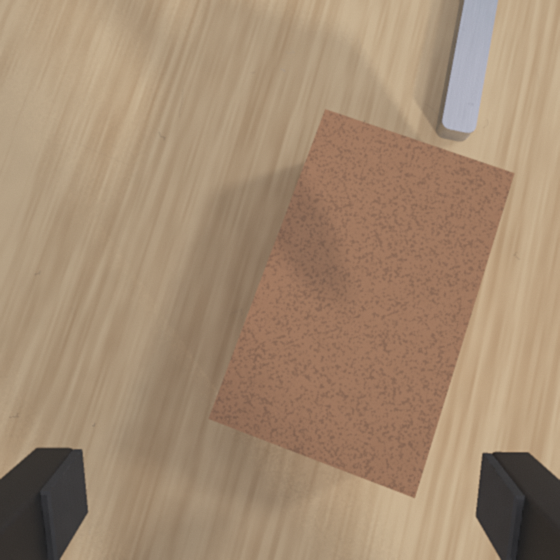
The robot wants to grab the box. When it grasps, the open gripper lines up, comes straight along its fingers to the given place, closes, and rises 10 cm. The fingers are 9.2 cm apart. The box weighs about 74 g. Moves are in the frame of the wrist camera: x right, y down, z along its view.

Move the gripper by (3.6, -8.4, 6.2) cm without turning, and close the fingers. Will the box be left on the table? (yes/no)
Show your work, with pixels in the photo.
Open fingertips: (253, 182) and (501, 183)
Their height above the table: 2.3 cm
Way in: clear.
The fingers overlap it by 2.2 cm from their tips.
Width at the pads: 7.2 cm
Once gripped, the pads press on it about 10° from head-on.
Weight: about 74 g
Center of mass: (356, 297)
The pads can hold that.
Answer: no

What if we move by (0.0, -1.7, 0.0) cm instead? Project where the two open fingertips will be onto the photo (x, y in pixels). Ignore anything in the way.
(86, 407) and (477, 411)

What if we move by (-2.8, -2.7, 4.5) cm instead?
(59, 340) and (333, 342)
